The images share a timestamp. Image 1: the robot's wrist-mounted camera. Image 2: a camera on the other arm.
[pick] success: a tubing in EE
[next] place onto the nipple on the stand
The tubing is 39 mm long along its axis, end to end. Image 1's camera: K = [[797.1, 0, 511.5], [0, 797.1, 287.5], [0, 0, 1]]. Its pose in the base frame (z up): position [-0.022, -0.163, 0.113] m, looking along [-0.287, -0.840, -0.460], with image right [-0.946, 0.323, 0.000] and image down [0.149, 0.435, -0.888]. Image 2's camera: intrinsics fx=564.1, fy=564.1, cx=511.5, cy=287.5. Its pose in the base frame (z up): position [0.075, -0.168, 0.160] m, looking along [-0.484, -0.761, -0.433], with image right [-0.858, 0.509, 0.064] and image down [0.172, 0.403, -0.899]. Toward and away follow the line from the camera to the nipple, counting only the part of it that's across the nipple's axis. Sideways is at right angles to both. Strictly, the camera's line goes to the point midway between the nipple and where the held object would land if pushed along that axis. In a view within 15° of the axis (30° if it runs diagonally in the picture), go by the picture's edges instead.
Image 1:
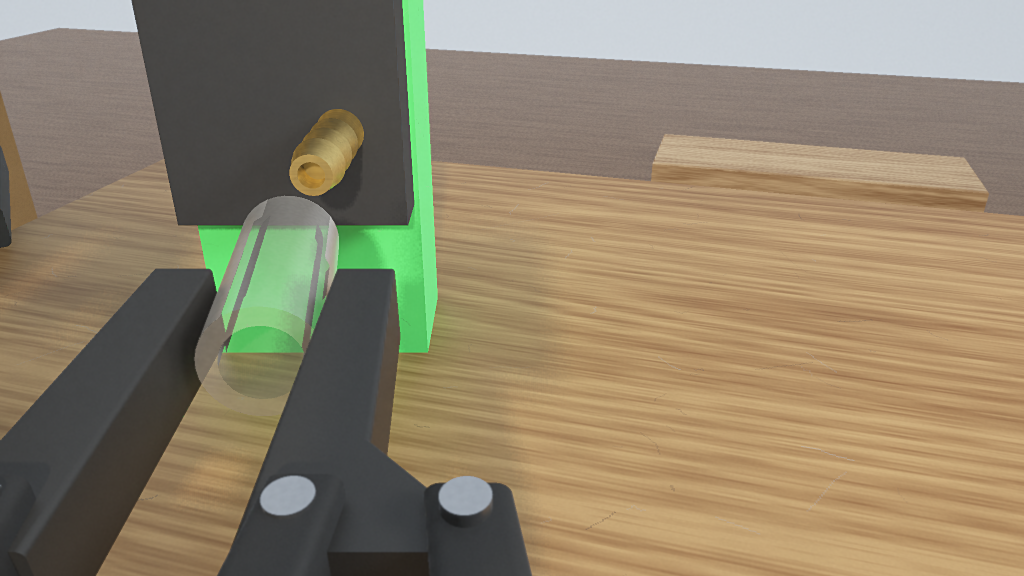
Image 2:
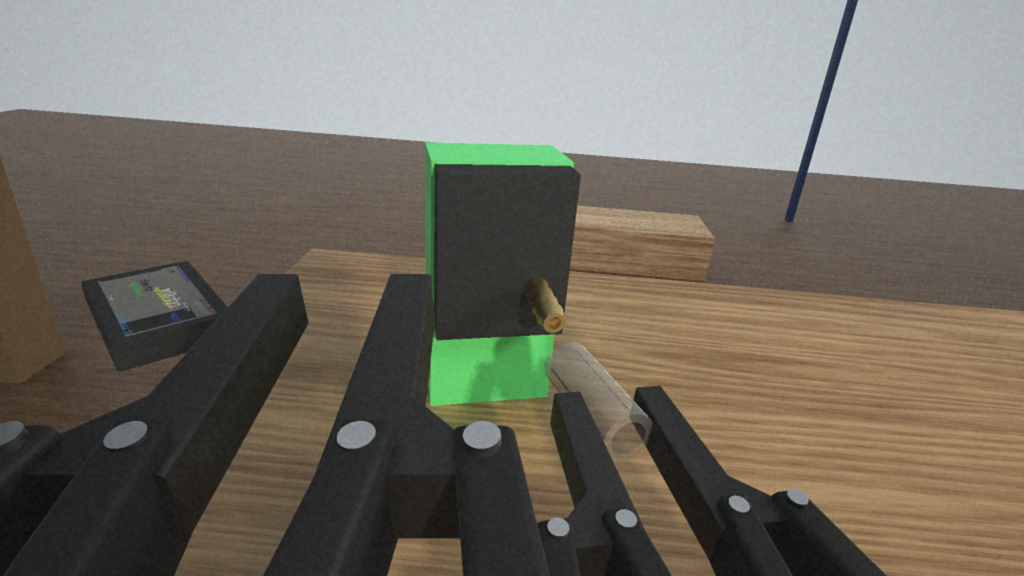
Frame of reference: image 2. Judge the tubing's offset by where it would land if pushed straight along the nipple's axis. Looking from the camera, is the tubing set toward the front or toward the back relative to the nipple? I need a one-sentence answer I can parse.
It is set toward the back.

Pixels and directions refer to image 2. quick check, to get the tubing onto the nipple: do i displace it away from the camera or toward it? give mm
toward the camera, 4.6 mm

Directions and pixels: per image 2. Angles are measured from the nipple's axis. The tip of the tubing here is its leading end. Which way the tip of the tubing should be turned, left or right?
It should be turned to the right.

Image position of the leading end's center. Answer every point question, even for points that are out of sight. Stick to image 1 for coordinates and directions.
(290, 239)

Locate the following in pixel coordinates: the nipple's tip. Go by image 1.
(311, 175)

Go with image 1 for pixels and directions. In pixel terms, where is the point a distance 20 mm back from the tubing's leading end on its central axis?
(278, 293)

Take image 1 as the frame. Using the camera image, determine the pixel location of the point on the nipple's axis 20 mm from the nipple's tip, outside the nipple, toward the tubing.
(283, 217)

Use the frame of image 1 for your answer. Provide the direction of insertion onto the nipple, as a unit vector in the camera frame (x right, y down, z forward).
[0.00, -0.46, 0.89]

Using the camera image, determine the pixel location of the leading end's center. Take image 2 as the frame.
(565, 362)

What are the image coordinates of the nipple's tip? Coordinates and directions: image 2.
(554, 323)

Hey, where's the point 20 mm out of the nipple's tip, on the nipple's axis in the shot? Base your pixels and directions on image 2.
(571, 353)

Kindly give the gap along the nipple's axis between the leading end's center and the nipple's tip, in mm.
16.9

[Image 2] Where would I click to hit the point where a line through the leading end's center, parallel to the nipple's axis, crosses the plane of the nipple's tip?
(552, 336)

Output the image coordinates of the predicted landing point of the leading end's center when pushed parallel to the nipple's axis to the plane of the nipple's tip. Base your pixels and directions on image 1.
(313, 203)

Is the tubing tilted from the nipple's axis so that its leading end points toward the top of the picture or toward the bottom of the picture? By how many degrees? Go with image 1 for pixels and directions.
1° down

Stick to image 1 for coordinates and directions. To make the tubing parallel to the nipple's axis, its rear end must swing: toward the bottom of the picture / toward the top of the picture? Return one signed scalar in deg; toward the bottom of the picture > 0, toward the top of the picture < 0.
+1

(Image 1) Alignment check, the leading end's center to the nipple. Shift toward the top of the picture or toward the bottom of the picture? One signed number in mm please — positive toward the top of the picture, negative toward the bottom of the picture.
+5.4
